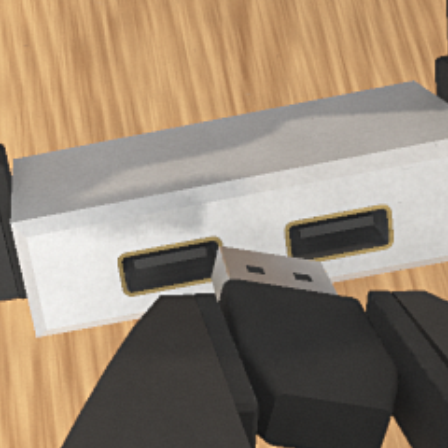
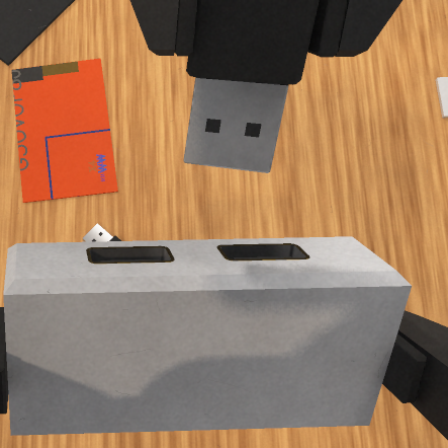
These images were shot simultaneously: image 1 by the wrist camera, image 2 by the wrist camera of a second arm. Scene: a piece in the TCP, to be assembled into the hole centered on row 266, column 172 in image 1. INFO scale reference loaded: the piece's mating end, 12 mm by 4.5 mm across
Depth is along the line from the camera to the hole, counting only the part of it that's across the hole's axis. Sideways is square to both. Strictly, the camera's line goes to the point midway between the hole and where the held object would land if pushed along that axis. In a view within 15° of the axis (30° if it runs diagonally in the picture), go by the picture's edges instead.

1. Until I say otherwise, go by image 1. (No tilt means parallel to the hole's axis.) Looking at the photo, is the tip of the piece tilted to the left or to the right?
To the right.

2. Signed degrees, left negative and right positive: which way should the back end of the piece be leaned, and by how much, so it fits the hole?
+2.8°

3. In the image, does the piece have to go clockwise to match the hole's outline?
No.

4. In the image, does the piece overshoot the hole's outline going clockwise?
Yes.

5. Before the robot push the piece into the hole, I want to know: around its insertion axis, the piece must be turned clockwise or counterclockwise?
Counterclockwise

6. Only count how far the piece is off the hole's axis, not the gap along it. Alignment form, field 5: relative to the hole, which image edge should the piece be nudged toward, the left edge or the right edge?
Left edge

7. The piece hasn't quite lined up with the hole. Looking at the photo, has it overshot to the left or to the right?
It has overshot to the right.

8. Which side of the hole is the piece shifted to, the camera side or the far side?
The camera side, 3 mm.

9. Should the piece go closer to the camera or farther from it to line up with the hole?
Farther

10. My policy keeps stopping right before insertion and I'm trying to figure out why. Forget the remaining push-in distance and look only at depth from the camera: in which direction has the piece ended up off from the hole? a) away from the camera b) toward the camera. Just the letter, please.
b

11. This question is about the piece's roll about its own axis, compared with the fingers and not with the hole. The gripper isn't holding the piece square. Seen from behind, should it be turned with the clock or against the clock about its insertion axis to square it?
It should be turned against the clock.
